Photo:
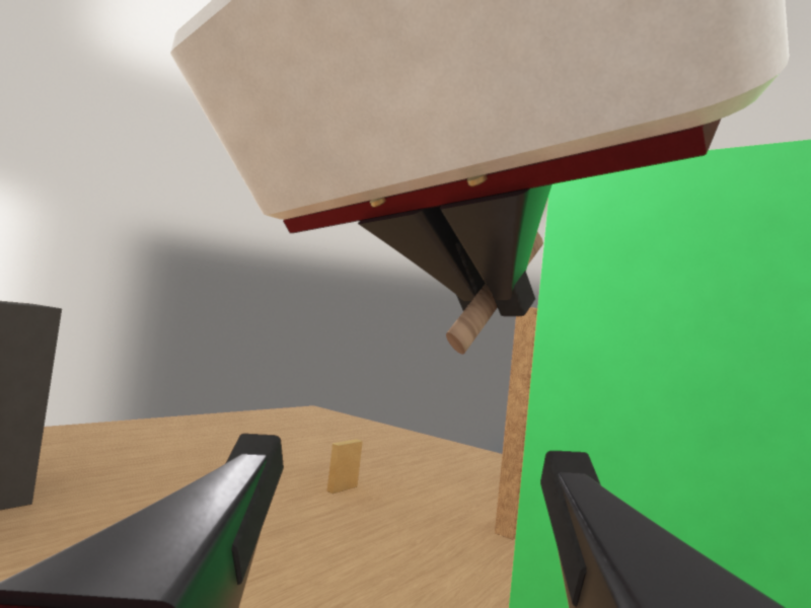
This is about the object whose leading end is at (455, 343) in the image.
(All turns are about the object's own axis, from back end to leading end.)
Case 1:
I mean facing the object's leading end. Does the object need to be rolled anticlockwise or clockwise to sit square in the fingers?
clockwise

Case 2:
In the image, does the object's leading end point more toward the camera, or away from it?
toward

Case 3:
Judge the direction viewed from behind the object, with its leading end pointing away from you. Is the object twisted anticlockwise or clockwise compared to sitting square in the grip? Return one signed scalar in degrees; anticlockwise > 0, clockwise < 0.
-15.9

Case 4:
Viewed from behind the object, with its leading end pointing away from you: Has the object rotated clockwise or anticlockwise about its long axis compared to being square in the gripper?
clockwise
